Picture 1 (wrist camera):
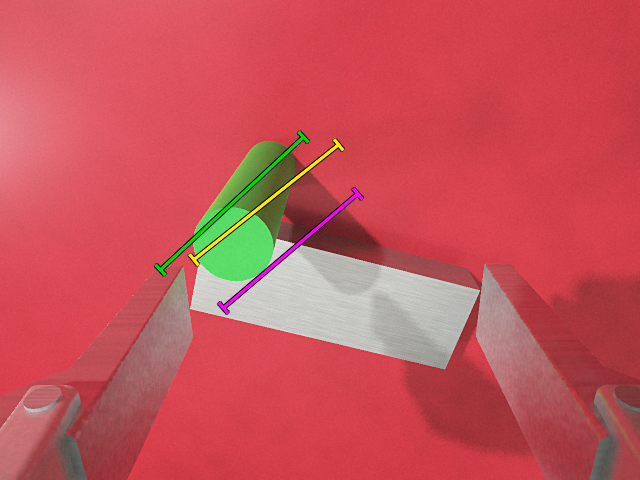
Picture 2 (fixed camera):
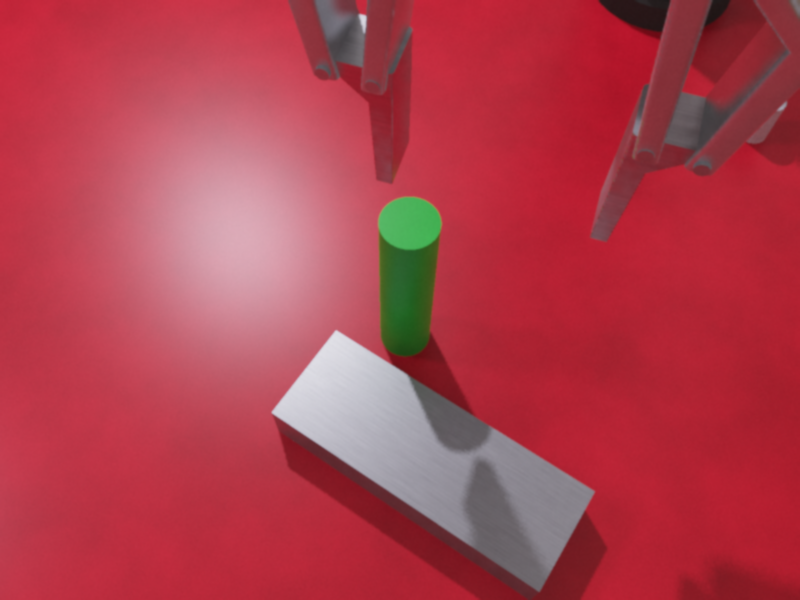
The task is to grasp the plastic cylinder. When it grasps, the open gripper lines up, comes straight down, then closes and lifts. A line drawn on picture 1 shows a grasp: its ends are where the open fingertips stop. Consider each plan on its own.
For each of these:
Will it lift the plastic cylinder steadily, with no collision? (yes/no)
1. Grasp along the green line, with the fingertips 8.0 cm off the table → yes
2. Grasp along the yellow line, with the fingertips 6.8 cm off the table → yes
